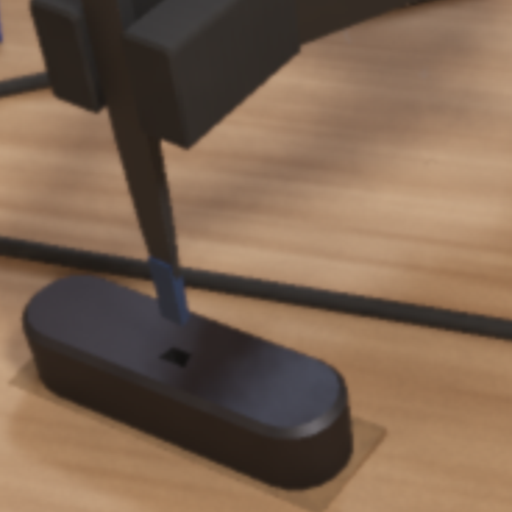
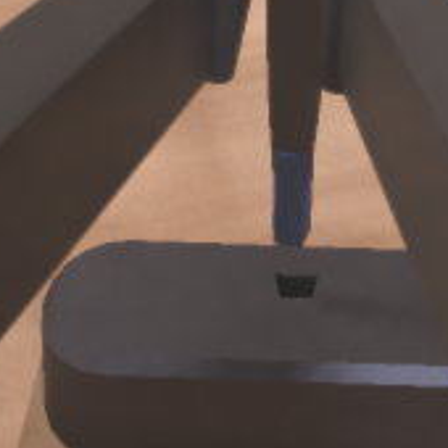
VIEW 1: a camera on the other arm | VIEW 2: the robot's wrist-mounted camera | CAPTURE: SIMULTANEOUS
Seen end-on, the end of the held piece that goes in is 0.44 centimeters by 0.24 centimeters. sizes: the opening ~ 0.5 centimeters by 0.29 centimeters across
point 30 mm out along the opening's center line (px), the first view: (141, 204)
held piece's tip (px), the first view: (177, 317)
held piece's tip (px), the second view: (289, 237)
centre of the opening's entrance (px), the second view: (296, 286)
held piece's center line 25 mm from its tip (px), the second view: (297, 42)
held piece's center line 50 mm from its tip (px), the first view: (111, 25)
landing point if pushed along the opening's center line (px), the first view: (185, 354)
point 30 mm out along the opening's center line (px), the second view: (305, 59)
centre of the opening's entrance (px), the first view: (176, 356)
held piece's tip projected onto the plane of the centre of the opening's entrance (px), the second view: (287, 293)
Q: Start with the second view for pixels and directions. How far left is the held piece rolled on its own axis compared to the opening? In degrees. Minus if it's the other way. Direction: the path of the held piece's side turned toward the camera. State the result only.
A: 7
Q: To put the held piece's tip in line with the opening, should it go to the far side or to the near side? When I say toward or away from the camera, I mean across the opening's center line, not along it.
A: far side
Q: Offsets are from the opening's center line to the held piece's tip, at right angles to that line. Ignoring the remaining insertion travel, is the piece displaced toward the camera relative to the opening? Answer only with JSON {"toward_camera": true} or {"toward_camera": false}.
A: {"toward_camera": true}
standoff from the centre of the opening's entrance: 0.0078 m
